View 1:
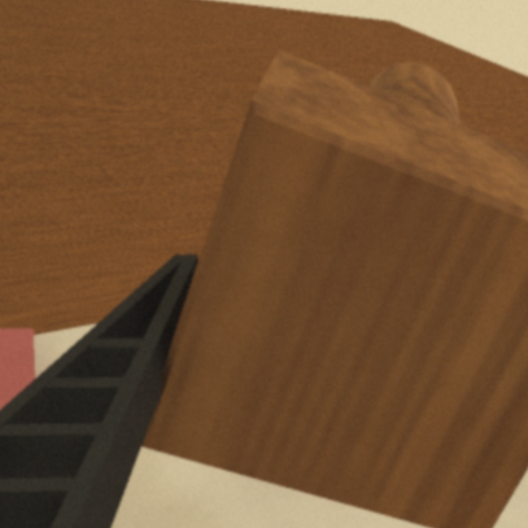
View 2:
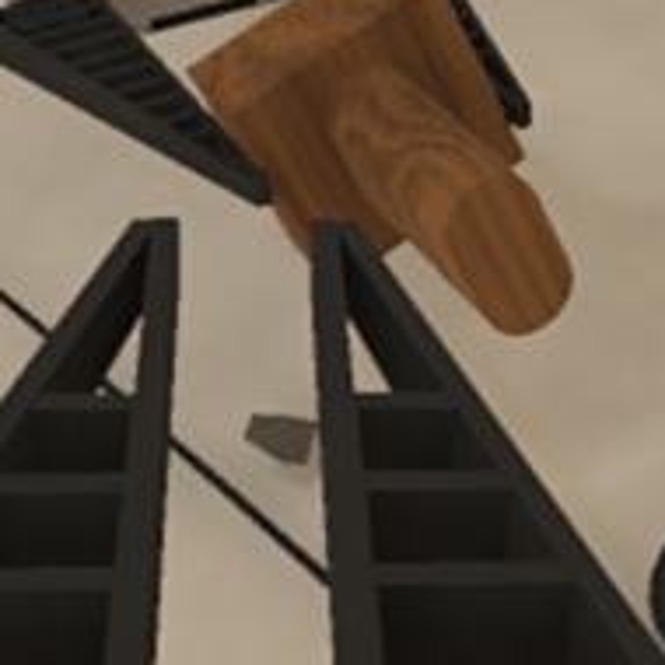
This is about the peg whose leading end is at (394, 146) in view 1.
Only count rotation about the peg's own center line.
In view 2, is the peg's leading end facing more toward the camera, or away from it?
Toward

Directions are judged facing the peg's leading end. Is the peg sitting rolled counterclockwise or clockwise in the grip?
Counterclockwise

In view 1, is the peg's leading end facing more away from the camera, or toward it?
Away

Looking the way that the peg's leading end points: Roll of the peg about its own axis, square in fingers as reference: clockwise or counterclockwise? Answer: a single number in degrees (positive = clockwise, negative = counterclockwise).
21

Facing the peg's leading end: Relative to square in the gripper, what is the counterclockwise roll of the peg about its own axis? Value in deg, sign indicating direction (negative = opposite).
21
